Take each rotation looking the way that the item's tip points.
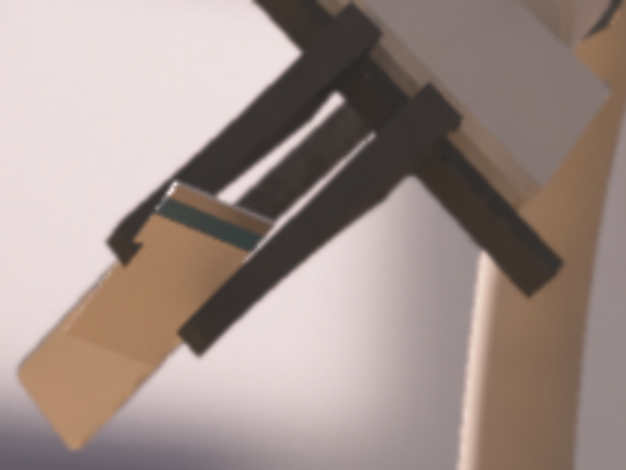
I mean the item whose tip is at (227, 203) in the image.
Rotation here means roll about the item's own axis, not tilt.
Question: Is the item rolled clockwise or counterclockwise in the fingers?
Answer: clockwise
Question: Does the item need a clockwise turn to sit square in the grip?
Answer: no
